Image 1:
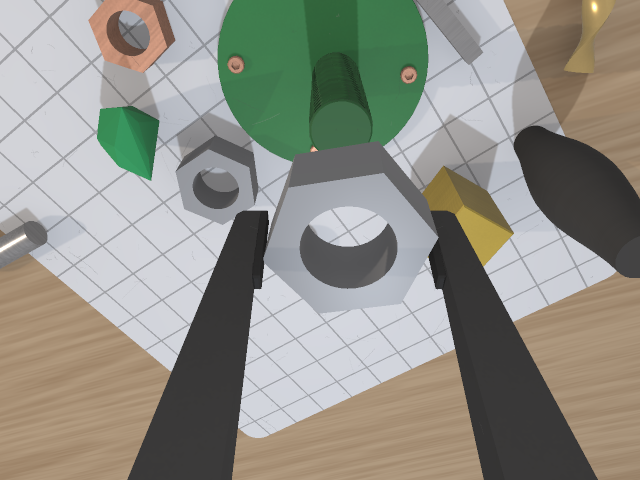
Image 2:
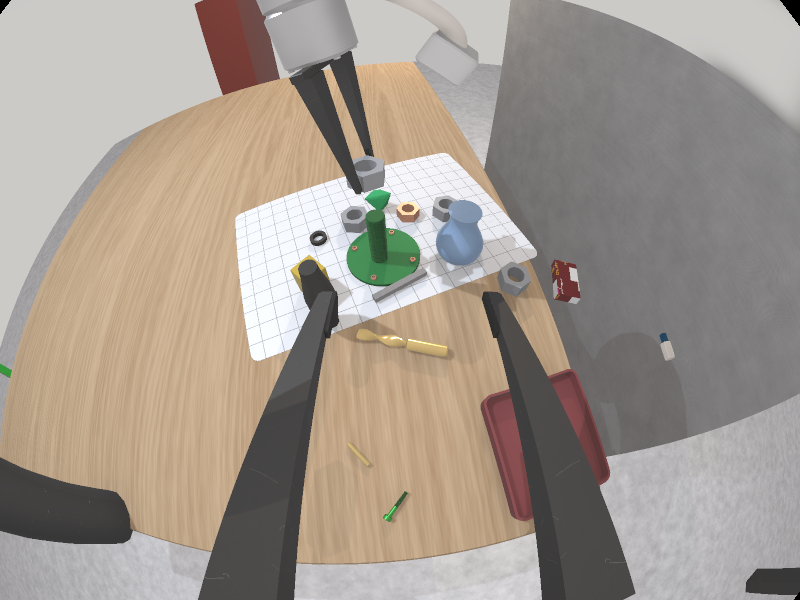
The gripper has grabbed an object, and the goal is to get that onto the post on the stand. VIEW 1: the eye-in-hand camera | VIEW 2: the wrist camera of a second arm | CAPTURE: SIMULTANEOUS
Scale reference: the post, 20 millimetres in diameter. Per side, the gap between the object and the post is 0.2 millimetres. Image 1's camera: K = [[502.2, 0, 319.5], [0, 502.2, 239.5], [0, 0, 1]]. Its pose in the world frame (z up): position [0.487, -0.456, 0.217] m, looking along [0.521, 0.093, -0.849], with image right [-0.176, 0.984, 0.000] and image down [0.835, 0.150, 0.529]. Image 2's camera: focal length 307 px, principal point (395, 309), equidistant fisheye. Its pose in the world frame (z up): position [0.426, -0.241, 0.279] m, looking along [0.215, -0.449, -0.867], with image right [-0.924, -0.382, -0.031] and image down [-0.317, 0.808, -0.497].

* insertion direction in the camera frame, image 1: [0.00, -0.53, 0.85]

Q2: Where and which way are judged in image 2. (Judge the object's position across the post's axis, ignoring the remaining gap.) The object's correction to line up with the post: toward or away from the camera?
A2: Toward

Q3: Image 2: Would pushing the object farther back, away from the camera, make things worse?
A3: Yes
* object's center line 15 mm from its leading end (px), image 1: (348, 244)
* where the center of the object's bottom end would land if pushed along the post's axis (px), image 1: (341, 144)
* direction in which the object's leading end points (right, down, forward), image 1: [0.04, -0.53, 0.85]

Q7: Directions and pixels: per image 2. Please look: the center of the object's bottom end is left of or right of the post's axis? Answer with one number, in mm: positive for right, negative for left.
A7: -4

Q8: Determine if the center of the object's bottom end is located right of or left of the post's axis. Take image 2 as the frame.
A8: left

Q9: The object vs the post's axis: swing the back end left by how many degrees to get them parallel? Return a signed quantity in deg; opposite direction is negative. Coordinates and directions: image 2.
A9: 1
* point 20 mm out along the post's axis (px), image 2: (373, 200)
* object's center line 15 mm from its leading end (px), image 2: (365, 167)
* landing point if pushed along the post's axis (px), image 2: (370, 214)
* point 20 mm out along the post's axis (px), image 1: (343, 156)
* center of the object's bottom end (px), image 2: (366, 181)
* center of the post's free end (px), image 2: (375, 215)
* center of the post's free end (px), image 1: (341, 131)
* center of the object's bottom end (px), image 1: (347, 210)

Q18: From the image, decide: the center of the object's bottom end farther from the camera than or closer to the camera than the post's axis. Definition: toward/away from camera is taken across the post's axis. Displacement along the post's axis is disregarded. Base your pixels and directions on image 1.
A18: farther

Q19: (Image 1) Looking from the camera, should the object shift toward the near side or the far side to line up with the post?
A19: Near side
